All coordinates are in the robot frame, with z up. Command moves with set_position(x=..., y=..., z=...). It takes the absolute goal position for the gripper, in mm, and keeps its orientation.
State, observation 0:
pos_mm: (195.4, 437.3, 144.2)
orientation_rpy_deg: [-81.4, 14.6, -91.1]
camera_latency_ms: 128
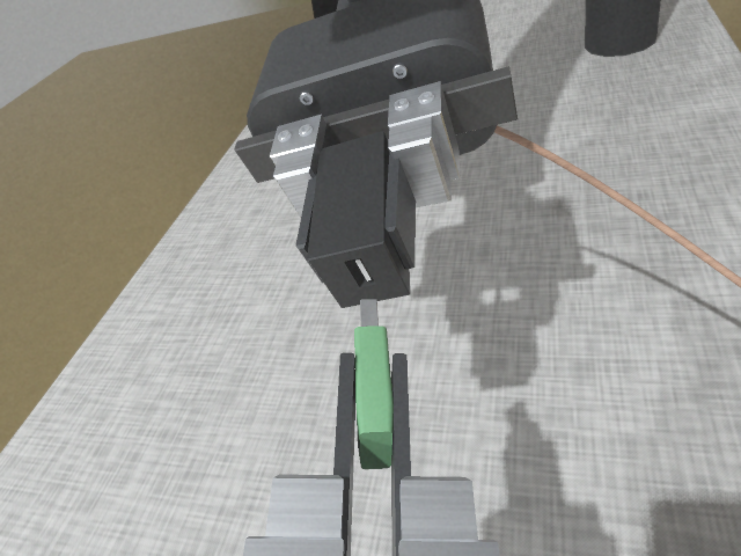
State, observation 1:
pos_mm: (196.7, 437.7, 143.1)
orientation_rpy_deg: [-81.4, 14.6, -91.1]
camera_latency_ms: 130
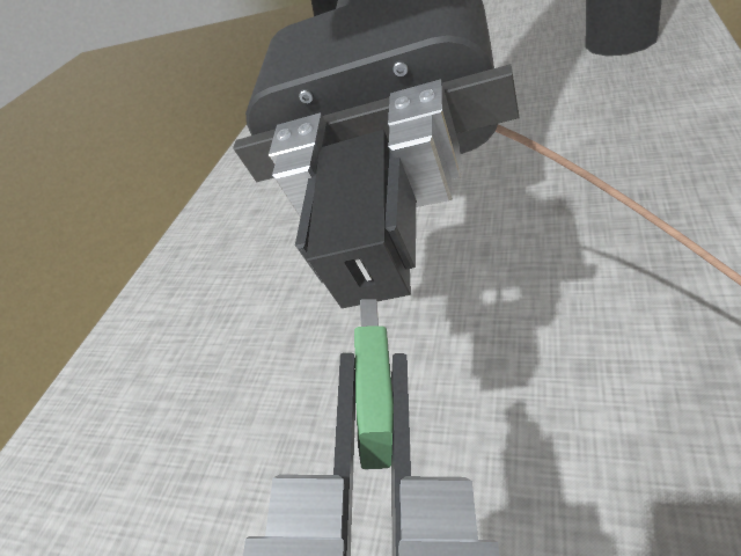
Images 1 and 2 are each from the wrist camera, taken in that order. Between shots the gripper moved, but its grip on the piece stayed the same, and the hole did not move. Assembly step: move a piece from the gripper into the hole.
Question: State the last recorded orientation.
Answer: [-81.4, 14.6, -91.1]
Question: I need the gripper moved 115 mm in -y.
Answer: set_position(x=196.7, y=322.7, z=143.1)
